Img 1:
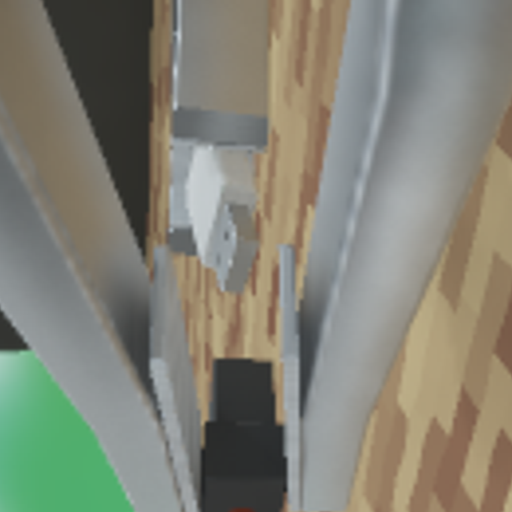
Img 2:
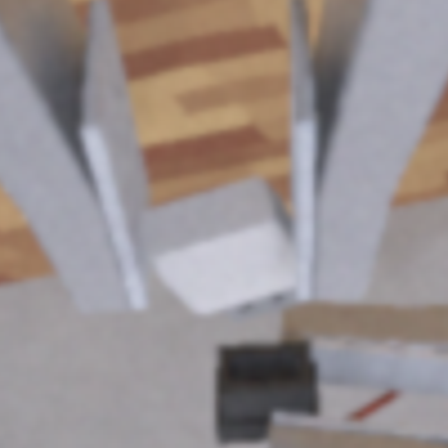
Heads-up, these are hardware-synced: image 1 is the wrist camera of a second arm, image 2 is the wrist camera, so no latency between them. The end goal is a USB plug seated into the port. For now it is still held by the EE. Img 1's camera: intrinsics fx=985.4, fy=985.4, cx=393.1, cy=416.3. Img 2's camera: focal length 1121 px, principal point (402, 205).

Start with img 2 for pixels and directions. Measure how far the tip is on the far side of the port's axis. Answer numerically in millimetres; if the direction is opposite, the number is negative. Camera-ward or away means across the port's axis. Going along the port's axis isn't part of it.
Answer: 0.2
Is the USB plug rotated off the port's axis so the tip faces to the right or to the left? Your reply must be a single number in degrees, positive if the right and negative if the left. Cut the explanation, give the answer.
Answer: 11
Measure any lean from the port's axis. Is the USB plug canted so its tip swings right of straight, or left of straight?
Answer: Right
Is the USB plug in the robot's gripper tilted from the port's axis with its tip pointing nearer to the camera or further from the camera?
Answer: Further
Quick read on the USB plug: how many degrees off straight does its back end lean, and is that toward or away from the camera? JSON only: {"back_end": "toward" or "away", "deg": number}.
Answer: {"back_end": "toward", "deg": 8}
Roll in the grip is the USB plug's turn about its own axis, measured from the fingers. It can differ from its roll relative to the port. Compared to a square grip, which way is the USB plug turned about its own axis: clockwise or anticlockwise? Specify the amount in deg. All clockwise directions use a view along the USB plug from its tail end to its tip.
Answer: 12° anticlockwise
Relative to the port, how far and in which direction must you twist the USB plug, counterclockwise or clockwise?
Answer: Twist it 11° clockwise.
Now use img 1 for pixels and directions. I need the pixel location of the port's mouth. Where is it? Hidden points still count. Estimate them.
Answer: (239, 390)
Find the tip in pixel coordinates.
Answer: (240, 267)
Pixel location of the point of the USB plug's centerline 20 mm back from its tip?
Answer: (223, 206)
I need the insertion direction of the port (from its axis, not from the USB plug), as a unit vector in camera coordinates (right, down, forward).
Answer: [0.10, 0.82, -0.57]
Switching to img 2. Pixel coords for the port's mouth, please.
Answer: (264, 366)
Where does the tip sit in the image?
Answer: (266, 300)
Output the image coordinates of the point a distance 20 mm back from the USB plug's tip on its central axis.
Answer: (237, 260)
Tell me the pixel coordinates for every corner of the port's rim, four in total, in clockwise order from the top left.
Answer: (229, 355), (298, 351), (299, 377), (229, 381)
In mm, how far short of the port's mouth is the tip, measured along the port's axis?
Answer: 27.0 mm
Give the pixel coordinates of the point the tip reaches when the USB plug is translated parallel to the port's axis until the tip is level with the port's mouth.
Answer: (271, 364)
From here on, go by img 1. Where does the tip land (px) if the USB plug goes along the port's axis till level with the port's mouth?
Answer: (242, 386)
